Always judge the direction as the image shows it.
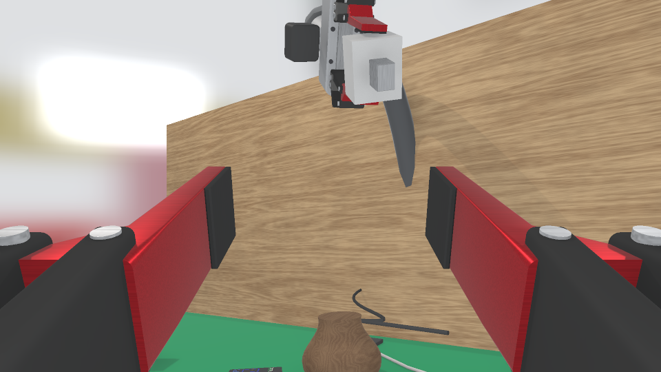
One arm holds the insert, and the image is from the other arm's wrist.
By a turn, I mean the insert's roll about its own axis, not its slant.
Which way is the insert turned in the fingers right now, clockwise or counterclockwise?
counterclockwise

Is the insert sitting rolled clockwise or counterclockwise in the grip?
counterclockwise
